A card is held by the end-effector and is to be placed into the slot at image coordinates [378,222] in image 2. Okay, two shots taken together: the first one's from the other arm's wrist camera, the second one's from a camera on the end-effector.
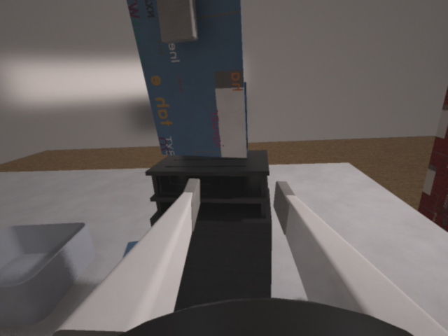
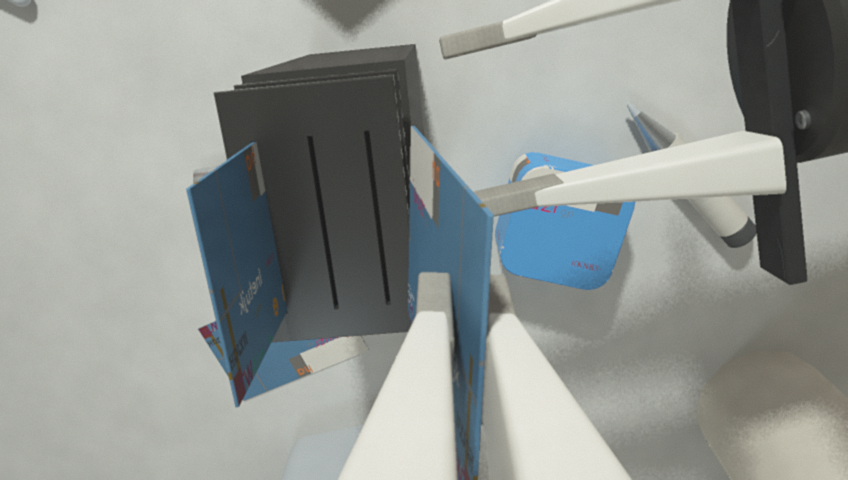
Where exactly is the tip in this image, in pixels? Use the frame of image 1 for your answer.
(202, 156)

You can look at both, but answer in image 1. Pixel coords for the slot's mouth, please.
(204, 166)

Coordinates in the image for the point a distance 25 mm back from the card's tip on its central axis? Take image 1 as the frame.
(196, 114)

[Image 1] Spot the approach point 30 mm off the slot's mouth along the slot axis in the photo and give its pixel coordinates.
(200, 120)

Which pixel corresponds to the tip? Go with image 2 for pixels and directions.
(411, 222)

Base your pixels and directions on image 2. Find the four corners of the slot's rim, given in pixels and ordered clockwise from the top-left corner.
(364, 133), (369, 133), (390, 302), (385, 303)

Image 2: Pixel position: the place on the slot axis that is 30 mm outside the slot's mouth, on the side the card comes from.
(367, 258)

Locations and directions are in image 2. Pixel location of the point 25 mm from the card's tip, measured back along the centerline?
(423, 251)

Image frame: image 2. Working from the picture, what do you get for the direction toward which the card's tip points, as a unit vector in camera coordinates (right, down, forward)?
[-0.15, -0.31, 0.94]

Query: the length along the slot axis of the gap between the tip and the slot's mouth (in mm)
10

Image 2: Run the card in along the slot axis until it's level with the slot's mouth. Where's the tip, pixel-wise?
(412, 211)

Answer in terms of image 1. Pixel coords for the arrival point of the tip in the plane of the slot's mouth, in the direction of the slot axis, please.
(203, 171)

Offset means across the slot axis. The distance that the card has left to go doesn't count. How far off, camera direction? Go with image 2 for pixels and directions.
5 mm too close to the camera.

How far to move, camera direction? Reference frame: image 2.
5 mm away from the camera.

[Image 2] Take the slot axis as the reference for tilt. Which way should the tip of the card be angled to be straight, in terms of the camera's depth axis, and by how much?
Toward the camera, 2.8°

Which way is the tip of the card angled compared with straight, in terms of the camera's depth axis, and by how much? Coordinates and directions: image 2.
Away from the camera, 2.8°

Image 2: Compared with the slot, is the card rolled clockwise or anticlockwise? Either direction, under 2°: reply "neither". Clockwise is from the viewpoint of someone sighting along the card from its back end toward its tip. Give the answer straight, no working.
Clockwise

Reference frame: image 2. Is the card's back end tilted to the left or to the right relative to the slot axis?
Right
